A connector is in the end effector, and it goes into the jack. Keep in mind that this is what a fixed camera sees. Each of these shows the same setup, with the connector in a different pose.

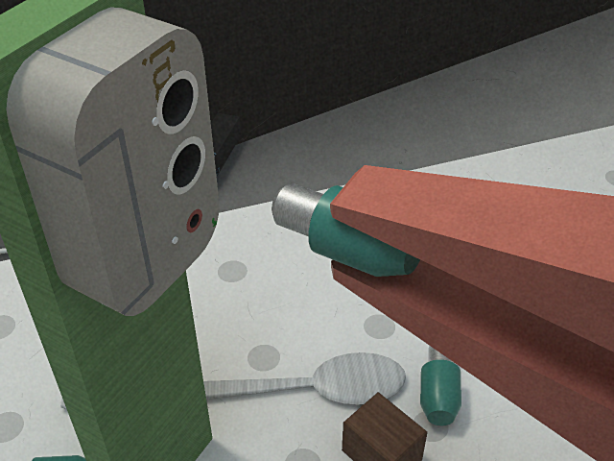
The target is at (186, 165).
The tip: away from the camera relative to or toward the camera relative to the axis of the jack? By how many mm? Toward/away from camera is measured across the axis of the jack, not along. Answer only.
away, 6.3 mm
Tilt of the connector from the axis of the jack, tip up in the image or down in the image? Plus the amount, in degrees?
down, 1.9 degrees
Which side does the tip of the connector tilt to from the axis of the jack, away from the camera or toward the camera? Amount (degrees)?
away, 4.6 degrees

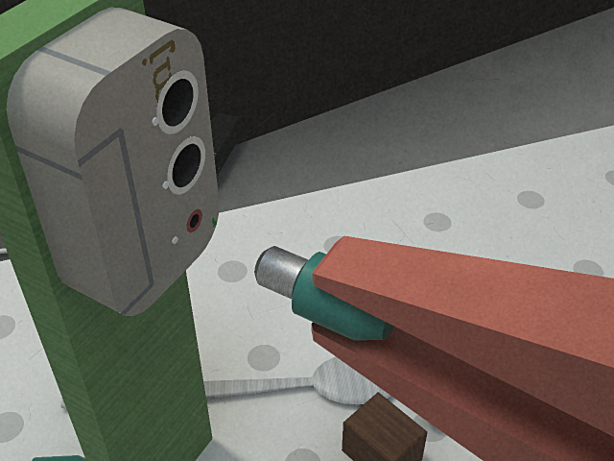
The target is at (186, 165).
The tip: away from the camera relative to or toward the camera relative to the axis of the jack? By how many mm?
away, 16.2 mm
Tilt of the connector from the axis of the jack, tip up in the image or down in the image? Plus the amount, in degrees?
down, 0.8 degrees
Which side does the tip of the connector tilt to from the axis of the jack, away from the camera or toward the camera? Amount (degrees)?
toward, 1.7 degrees

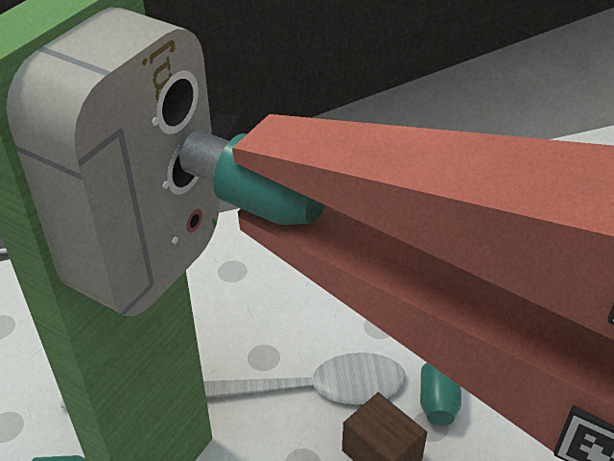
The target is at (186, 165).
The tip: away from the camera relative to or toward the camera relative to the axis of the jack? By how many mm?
toward, 3.6 mm
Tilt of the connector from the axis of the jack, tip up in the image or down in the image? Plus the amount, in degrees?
0.0 degrees
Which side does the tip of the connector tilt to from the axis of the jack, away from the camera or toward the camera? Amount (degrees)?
0.0 degrees
